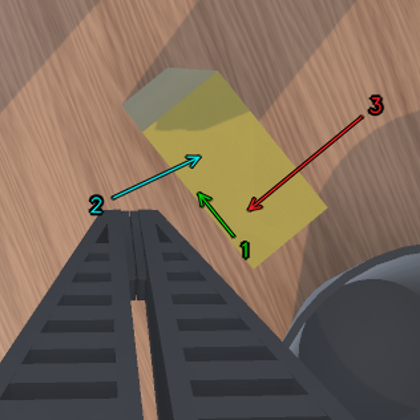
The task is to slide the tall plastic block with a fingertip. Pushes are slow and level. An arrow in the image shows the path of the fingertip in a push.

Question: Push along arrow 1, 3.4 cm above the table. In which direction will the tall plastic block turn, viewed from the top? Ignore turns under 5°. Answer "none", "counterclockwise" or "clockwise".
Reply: clockwise
